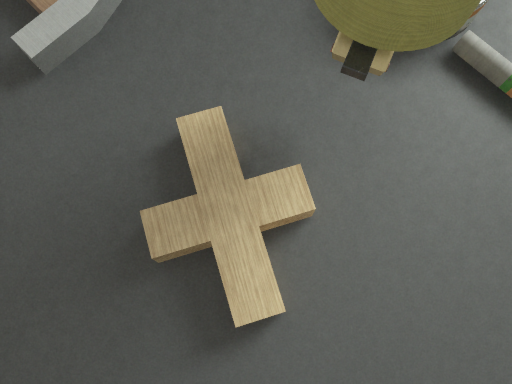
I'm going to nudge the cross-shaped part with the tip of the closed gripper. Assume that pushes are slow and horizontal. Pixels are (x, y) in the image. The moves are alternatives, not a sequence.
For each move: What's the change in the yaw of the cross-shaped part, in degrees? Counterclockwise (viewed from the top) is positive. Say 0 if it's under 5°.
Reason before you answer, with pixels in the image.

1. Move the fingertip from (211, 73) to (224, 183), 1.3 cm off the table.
Center of mass: (228, 213)
The line of the push goes through the center of mass.
That leaves almost no lever to turn it.
Answer: 0

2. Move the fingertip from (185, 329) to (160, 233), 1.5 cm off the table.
Center of mass: (228, 213)
Looking along the push, its line passes 4.2 cm left of the center of mass.
Pushing on the left turns it clockwise.
Answer: -25

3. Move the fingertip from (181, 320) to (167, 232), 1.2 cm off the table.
Center of mass: (228, 213)
Looking along the push, its line passes 3.8 cm left of the center of mass.
Pushing on the left turns it clockwise.
Answer: -27

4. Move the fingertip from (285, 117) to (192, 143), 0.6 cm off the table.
Center of mass: (228, 213)
Looking along the push, its line passes 5.2 cm right of the center of mass.
Pushing on the right turns it counterclockwise.
Answer: 34

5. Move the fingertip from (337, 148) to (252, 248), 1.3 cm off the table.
Center of mass: (228, 213)
Looking along the push, its line passes 2.5 cm left of the center of mass.
Pushing on the left turns it clockwise.
Answer: -38
